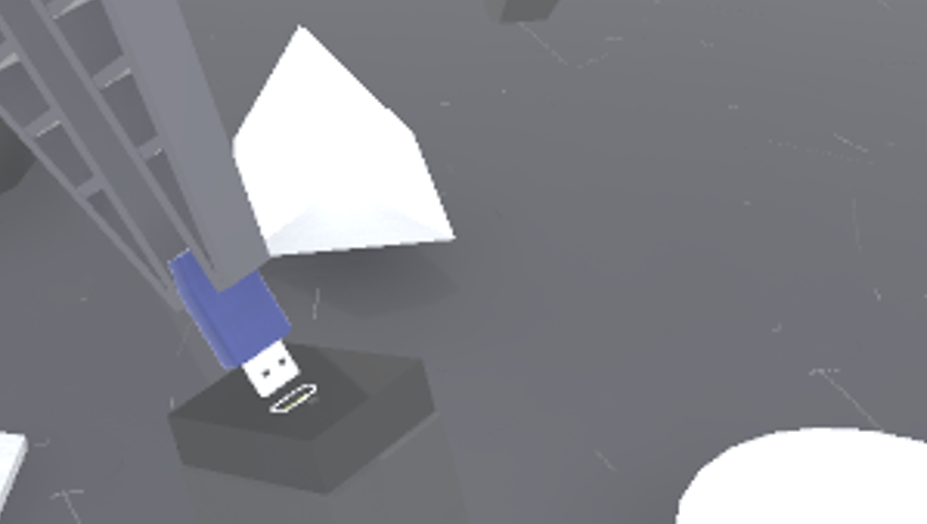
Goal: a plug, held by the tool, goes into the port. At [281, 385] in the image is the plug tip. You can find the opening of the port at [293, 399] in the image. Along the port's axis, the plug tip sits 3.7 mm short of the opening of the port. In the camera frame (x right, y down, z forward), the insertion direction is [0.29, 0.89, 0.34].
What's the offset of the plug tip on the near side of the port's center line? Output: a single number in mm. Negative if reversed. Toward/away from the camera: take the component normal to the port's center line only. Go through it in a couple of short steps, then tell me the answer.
Tip at [281, 385], port at [293, 399]
Gap along the axis ≈ 3.7 mm
Pushed straight in, it lands at [286, 404]
Its miss has a component of 3.2 px to the near side
Scale that way ≈ 2.42 px/mm
Offset = 3.2 / 2.42 = 1.3 mm
=> 1.3
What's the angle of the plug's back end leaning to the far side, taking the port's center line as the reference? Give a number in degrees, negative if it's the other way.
15
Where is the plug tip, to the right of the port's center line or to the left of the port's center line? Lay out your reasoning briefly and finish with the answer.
Tip at [281, 385], port at [293, 399]
Gap along the axis ≈ 3.7 mm
Pushed straight in, it lands at [286, 404]
Its miss has a component of 8.3 px left
Scale that way ≈ 5.93 px/mm
Offset = 8.3 / 5.93 = 1.4 mm
=> Left
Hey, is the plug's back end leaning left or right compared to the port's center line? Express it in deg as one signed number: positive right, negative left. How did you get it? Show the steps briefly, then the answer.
Tip at [281, 385]
10 mm back along its center line: [250, 334]
If it were straight, that would be at [265, 332]
The difference has a component of 15.4 px left
At about 6.01 px/mm, that's 15.4 / 6.01 = 2.6 mm
Its back end leans asin(2.6 / 10) = 15° that way, so its tip points right
=> -15
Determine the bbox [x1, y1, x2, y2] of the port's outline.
[273, 386, 313, 411]
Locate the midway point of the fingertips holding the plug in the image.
[223, 285]
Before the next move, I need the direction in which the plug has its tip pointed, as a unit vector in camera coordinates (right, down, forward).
[0.53, 0.85, 0.07]
